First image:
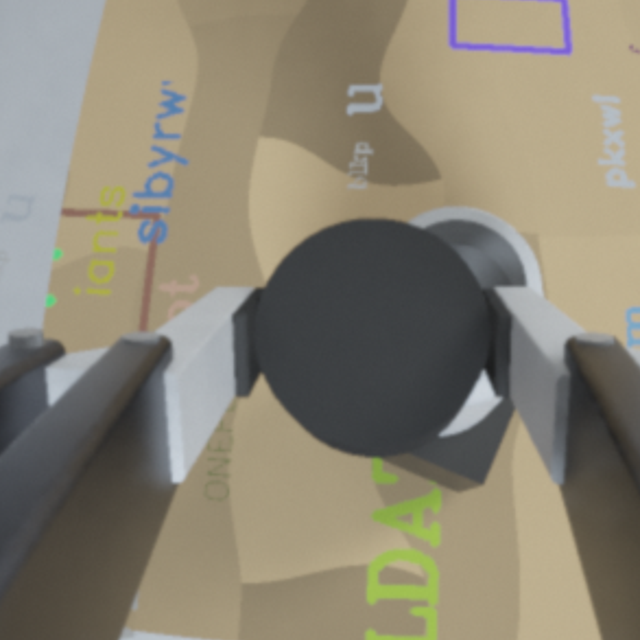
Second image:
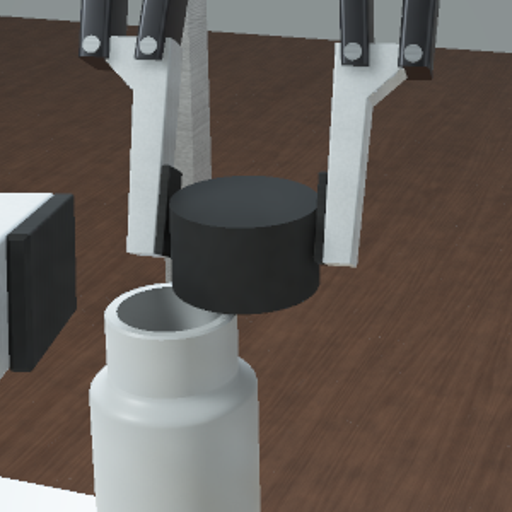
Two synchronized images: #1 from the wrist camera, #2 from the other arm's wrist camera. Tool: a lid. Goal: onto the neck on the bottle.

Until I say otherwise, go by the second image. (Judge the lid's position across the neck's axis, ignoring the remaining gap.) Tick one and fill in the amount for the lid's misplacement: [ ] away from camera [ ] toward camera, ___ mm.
Away from camera, 10.0 mm
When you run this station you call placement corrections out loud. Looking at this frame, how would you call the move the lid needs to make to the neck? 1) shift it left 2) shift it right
1
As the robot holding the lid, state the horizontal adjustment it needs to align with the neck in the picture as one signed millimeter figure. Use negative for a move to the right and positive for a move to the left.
+19.1 mm
